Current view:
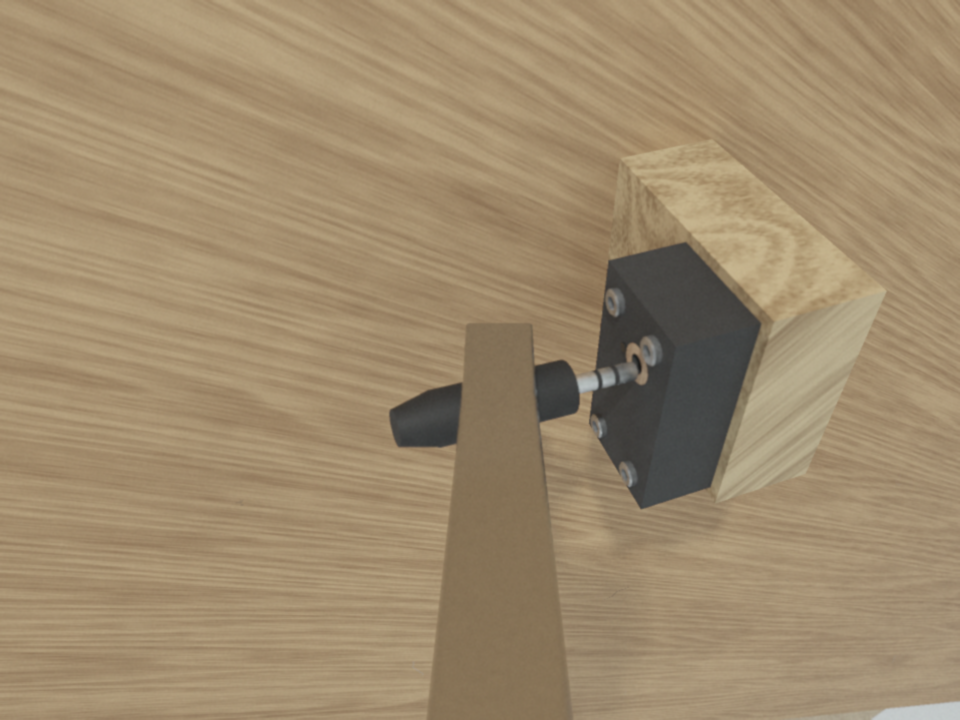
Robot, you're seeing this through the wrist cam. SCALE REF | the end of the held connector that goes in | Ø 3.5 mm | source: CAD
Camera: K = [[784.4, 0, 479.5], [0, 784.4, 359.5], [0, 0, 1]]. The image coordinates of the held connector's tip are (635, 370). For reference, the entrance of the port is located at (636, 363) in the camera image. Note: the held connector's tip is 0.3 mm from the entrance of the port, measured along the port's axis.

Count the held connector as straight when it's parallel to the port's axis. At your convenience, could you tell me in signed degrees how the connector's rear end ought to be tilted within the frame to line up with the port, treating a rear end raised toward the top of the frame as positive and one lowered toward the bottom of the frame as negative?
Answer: -2°
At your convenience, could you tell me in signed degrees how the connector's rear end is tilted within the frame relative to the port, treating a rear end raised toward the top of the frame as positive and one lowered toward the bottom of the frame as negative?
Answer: +2°
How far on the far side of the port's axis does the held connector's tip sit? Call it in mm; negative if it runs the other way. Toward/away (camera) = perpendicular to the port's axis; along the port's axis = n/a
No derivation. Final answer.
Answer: 1.0
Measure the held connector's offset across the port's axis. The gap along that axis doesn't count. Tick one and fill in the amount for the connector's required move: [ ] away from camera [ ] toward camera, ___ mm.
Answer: Toward camera, 1.0 mm
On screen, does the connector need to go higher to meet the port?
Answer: Yes
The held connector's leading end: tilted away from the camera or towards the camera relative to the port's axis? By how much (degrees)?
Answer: away, 5 degrees
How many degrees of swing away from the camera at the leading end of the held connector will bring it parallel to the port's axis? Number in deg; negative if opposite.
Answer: -5
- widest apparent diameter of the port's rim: 22 px
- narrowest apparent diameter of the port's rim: 9 px
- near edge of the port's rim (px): (641, 362)
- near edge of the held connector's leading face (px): (638, 369)
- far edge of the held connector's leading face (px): (631, 371)
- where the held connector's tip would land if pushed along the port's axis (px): (636, 370)
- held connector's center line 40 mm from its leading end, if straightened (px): (426, 428)
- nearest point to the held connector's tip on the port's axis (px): (635, 364)
